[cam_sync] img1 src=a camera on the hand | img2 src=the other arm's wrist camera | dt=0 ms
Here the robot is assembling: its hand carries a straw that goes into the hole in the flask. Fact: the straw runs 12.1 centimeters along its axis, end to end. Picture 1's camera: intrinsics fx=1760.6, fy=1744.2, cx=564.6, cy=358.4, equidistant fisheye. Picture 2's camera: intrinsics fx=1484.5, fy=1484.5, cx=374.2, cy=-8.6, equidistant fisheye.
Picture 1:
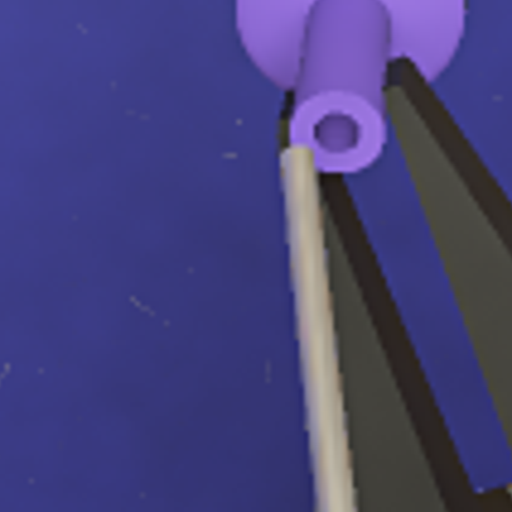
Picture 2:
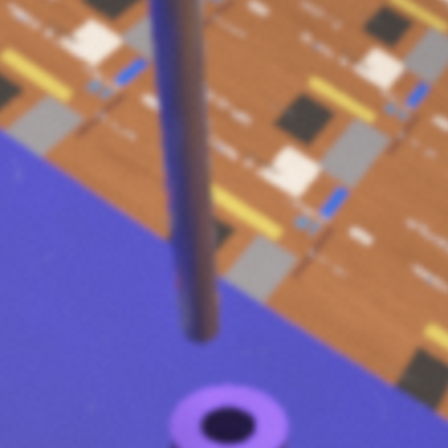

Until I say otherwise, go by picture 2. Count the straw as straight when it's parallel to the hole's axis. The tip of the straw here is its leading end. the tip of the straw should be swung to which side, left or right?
left
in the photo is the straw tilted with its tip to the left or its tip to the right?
right
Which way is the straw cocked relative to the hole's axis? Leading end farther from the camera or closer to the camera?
farther
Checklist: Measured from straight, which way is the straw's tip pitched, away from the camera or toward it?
The tip is pitched 18.8° away from the camera.
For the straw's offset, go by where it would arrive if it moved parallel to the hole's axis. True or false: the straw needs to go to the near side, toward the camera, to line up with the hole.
True
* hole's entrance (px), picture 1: (337, 133)
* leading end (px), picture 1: (297, 156)
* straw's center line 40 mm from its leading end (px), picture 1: (327, 435)
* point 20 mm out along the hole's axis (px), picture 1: (328, 218)
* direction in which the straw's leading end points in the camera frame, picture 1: [-0.17, -0.81, 0.57]
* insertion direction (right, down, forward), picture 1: [-0.06, -0.60, 0.80]
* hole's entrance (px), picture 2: (228, 425)
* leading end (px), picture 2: (200, 326)
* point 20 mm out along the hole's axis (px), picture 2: (226, 273)
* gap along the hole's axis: 9.9 mm
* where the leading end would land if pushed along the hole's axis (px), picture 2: (202, 397)
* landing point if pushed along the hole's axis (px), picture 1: (302, 116)
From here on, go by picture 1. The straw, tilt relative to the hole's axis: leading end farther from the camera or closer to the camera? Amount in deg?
closer, 16.3°
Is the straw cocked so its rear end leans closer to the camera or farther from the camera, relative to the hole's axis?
farther
